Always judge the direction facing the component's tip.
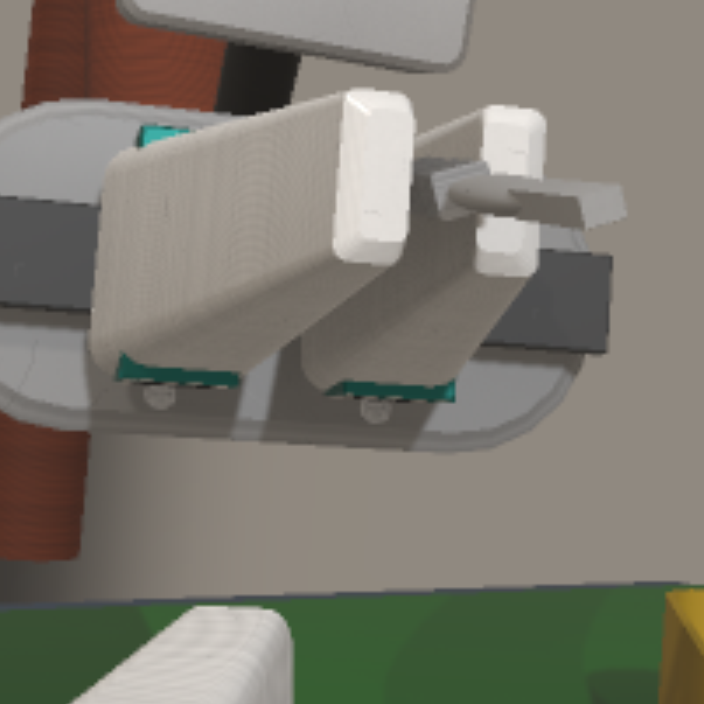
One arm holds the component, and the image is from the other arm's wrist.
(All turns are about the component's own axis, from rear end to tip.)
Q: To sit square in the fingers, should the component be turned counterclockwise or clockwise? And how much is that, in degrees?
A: clockwise, 20 degrees
